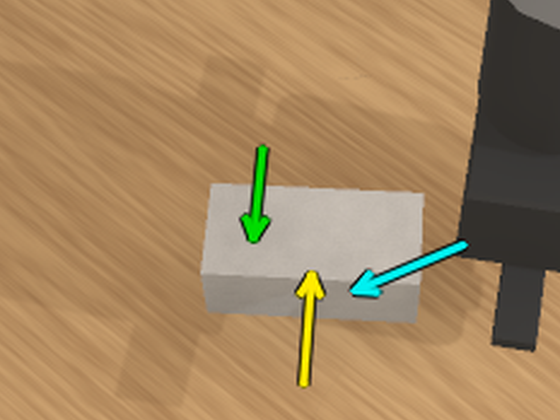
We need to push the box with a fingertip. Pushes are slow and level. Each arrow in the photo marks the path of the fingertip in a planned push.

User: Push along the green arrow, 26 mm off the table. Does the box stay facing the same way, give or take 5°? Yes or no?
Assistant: No
